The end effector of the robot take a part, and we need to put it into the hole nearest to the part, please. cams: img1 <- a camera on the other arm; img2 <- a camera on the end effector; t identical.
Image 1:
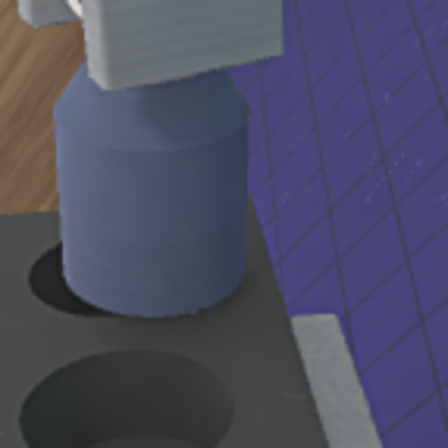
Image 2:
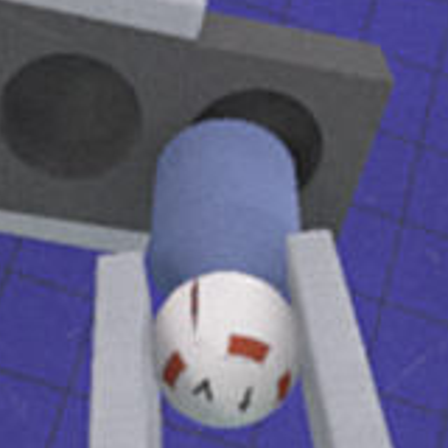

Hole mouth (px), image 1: [117, 270]
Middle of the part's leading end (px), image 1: [154, 268]
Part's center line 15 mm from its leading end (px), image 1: [152, 180]
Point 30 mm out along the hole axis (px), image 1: [100, 87]
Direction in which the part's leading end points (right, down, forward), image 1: [0.02, 0.84, 0.54]
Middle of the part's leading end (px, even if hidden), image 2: [225, 176]
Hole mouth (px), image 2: [253, 150]
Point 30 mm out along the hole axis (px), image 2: [267, 241]
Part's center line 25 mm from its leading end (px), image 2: [225, 257]
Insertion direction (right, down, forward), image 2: [-0.05, -0.55, 0.83]
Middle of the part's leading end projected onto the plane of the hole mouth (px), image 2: [224, 170]
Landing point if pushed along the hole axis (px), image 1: [155, 282]
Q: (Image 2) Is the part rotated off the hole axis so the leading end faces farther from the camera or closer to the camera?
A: Closer
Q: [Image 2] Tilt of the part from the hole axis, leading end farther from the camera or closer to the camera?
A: Closer
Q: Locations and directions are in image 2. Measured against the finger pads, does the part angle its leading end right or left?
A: Right
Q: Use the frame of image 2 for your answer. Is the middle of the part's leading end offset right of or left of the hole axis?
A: Left
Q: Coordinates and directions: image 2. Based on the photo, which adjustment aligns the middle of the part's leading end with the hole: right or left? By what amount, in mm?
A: 6.2 mm right
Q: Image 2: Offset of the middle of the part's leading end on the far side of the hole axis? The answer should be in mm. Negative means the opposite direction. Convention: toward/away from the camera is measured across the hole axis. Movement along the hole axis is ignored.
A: 3.7
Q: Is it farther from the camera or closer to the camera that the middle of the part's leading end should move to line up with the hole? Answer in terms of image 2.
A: Closer
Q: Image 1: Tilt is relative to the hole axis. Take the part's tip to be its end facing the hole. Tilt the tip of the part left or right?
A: Right
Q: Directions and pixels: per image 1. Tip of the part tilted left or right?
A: Left
